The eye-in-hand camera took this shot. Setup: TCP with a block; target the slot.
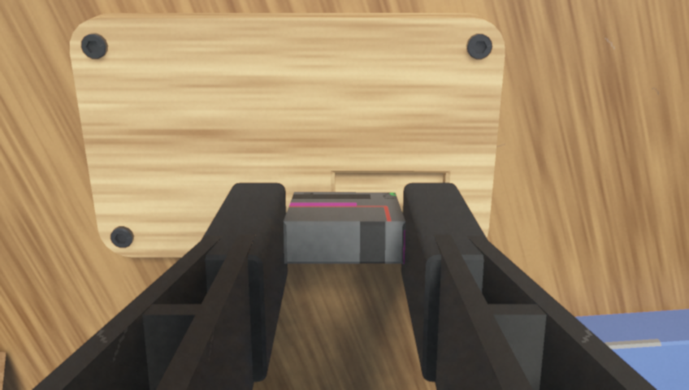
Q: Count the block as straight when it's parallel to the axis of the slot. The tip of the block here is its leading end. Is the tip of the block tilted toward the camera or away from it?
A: away
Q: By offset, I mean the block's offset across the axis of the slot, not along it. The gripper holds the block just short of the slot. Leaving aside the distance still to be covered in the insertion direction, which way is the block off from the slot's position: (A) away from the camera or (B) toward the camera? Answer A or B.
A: B
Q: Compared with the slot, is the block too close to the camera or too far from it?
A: Too close
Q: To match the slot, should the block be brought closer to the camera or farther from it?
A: Farther
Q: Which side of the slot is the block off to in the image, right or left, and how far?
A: Left, 10 mm
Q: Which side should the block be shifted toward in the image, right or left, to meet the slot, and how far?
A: Right, 10 mm
